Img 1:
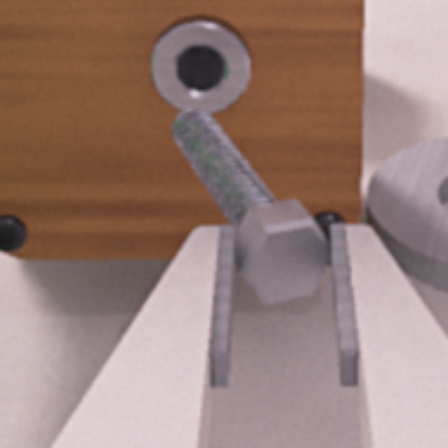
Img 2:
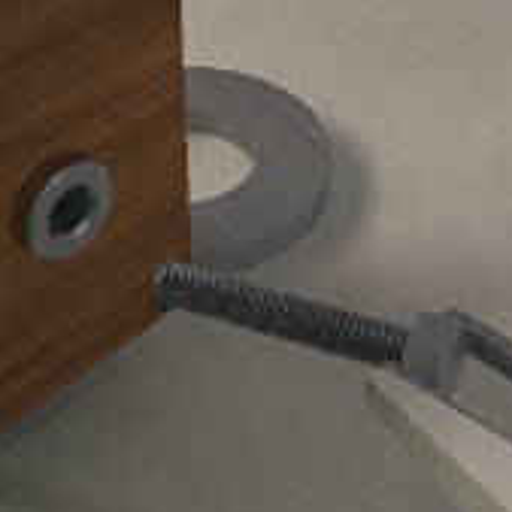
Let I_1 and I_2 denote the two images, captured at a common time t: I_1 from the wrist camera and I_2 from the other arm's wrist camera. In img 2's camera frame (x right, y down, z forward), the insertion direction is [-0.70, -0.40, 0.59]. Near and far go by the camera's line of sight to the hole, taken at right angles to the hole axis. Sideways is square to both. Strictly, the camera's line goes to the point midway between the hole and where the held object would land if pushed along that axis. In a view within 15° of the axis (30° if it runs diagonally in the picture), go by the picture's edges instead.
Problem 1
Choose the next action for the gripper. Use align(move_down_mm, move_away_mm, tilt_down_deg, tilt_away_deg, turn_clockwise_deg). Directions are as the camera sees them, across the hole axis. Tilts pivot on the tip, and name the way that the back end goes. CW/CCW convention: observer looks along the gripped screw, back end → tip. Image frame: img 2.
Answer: align(-0.5, -0.7, 17, -10, 0)
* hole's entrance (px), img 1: (200, 70)
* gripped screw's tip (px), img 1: (192, 126)
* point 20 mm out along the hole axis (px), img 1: (191, 128)
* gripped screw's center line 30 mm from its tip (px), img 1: (262, 225)
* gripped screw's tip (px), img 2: (163, 280)
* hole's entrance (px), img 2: (72, 212)
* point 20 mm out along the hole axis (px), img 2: (175, 283)
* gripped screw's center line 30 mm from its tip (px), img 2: (382, 344)
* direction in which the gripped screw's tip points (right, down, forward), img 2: [-0.90, -0.21, 0.39]
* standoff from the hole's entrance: 17.7 mm
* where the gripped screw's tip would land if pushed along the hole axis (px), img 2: (73, 217)
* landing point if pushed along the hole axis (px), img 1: (200, 75)

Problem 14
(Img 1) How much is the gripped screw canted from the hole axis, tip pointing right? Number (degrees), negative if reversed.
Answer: -18

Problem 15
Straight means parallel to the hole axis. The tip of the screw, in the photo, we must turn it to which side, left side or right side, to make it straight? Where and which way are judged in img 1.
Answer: right
